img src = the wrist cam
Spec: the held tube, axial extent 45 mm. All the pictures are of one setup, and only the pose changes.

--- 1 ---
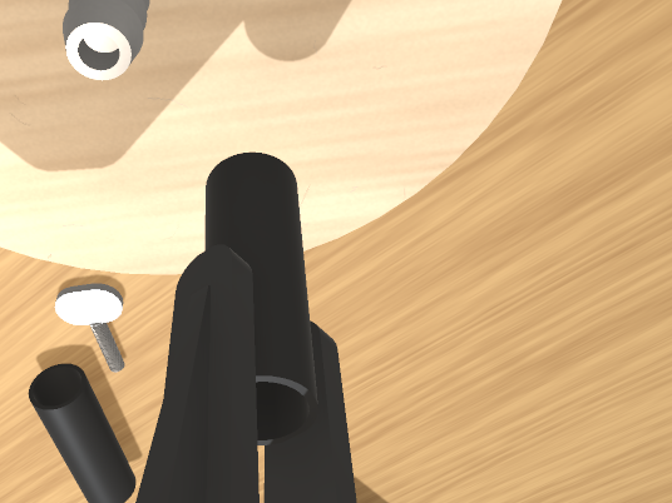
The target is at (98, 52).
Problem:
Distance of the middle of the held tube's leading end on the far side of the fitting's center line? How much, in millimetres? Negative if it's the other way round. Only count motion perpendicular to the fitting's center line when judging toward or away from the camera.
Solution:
+20.1

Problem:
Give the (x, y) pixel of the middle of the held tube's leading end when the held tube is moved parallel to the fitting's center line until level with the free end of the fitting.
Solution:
(251, 181)

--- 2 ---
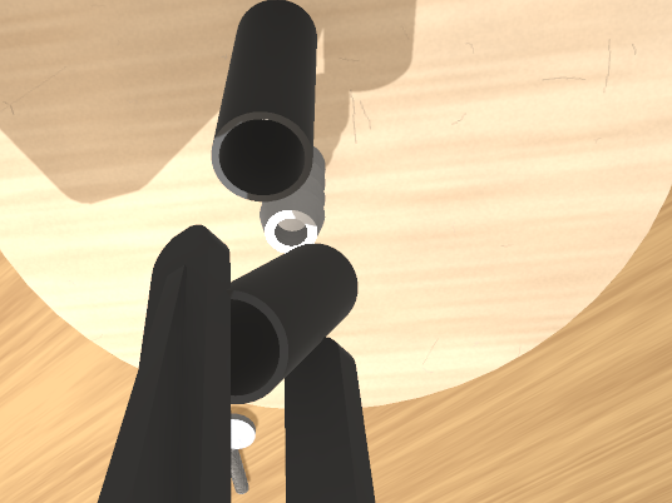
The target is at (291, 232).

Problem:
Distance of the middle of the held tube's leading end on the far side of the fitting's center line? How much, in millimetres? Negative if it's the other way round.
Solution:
+2.3

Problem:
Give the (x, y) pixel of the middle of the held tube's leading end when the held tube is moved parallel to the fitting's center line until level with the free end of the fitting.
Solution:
(316, 244)

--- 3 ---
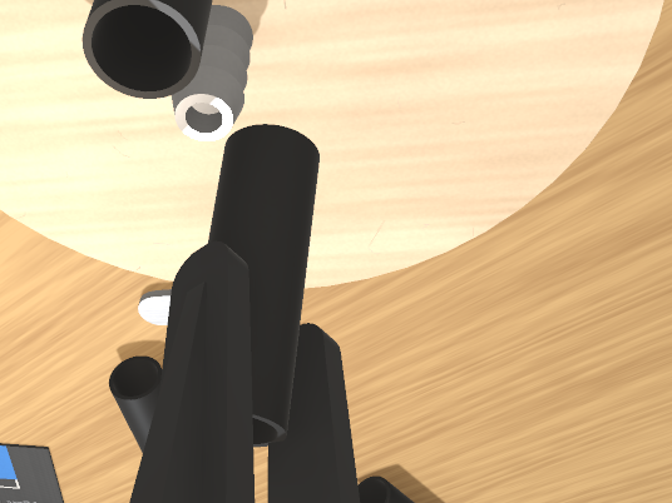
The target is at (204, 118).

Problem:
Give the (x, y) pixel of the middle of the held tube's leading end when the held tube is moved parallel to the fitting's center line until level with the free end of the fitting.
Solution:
(275, 122)
